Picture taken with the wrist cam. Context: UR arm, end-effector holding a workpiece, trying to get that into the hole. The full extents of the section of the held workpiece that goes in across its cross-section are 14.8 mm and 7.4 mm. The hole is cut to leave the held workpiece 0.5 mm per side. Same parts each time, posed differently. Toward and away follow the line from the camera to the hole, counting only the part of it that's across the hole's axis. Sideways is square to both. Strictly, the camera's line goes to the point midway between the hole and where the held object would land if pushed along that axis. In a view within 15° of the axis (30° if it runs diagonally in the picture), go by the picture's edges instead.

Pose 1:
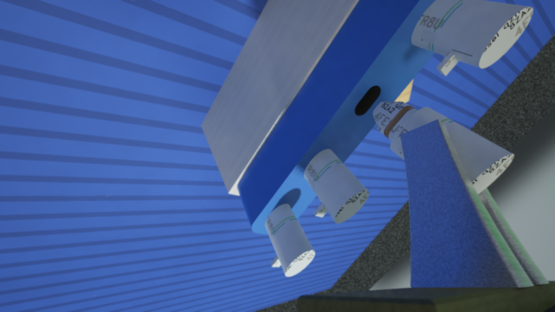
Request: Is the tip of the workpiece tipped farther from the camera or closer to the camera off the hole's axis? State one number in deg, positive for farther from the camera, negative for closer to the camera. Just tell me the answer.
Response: 0
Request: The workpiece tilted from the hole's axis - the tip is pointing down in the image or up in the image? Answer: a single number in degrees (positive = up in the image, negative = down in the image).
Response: 0
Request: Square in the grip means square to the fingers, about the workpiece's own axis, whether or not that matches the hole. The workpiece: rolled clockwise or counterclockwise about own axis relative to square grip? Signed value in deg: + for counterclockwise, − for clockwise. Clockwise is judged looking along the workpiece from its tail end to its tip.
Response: 0
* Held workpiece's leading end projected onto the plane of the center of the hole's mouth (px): (367, 101)

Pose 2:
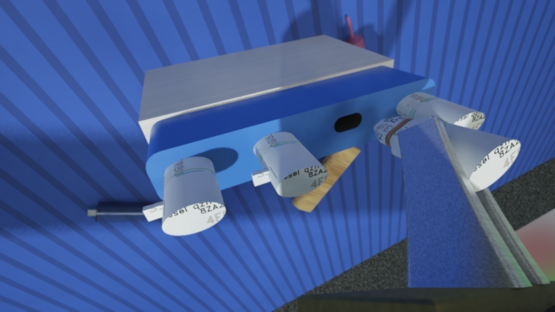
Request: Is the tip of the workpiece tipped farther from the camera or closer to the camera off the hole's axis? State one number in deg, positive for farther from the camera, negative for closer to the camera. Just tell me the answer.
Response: 6
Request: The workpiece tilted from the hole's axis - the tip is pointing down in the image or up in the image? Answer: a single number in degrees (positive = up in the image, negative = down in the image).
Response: -7
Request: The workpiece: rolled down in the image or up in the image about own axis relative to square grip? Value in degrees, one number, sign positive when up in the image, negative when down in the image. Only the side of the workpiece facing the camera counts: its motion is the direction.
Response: 27
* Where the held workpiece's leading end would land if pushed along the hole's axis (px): (363, 116)

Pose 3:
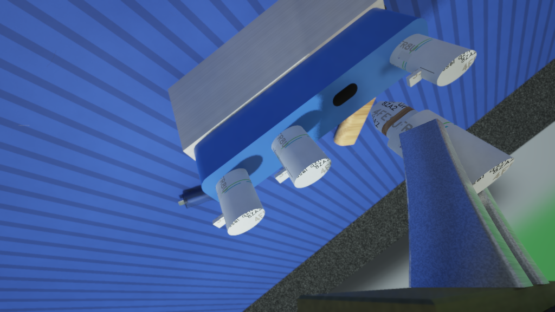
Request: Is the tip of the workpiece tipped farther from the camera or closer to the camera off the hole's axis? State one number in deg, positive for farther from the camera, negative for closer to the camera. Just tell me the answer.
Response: -3
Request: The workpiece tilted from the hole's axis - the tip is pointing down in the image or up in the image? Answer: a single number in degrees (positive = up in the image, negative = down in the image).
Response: 0
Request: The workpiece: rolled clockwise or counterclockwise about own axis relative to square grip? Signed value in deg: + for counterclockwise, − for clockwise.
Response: -22
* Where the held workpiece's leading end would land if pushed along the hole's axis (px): (341, 83)

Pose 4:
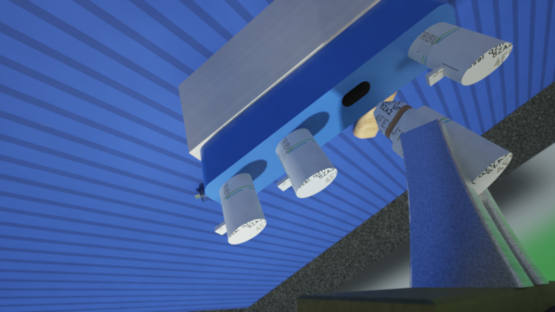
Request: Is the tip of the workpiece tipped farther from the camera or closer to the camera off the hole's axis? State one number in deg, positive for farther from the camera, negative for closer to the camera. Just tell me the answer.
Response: -1
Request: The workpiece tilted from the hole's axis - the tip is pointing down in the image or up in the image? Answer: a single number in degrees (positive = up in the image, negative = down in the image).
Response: -4
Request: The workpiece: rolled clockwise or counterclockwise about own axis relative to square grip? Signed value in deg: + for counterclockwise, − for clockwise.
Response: 13
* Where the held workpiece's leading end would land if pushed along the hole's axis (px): (359, 92)

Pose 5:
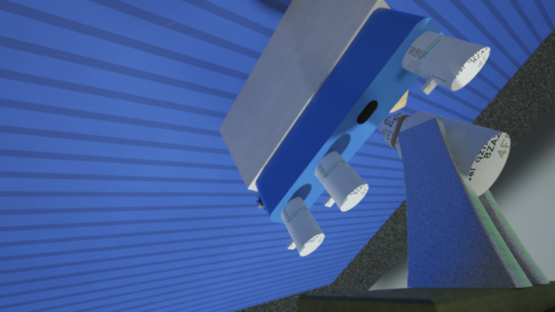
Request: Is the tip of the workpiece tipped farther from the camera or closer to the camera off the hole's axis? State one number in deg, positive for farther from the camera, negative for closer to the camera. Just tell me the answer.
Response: 16
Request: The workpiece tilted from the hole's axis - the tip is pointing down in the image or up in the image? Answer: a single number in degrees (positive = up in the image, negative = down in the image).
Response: -9
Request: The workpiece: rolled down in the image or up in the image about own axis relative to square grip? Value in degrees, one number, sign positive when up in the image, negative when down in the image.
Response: -18
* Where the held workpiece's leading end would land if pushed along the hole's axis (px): (352, 101)

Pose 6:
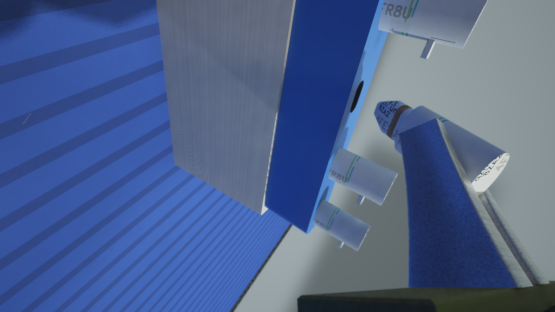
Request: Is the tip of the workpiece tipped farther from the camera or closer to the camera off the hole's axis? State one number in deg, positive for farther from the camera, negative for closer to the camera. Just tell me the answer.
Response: 31
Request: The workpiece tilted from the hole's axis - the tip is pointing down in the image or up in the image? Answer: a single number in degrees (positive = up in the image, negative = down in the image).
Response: 11
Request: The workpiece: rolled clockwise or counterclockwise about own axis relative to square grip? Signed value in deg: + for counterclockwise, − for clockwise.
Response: 29
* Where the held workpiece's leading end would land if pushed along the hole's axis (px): (354, 99)

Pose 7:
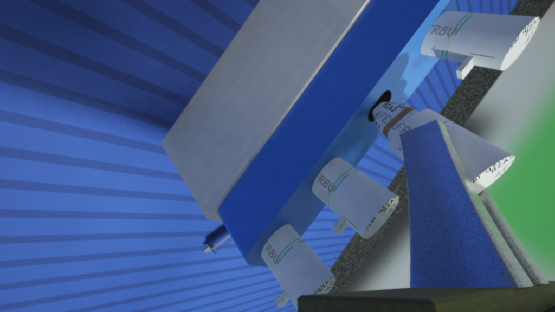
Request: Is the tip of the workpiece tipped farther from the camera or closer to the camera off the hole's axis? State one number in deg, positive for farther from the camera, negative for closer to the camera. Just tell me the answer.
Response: 8
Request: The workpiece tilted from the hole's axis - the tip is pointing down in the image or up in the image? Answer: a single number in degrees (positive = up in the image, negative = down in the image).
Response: 9
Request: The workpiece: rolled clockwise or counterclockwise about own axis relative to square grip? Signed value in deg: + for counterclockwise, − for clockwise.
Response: -13
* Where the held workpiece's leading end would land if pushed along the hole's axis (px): (376, 107)

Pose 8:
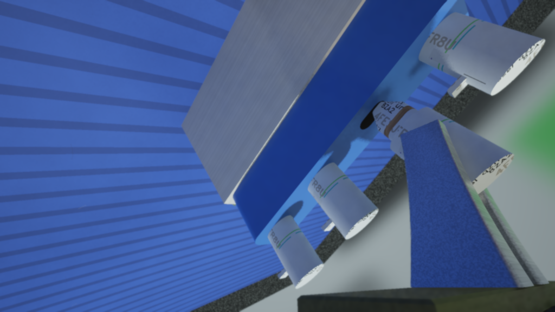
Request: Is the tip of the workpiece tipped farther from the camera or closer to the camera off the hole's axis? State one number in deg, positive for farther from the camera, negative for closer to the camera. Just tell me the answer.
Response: 10
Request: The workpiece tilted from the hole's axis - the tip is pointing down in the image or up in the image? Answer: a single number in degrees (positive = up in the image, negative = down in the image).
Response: -1
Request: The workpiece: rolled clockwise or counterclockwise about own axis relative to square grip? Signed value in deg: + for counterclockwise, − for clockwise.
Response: 0
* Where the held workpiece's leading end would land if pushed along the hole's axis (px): (375, 106)
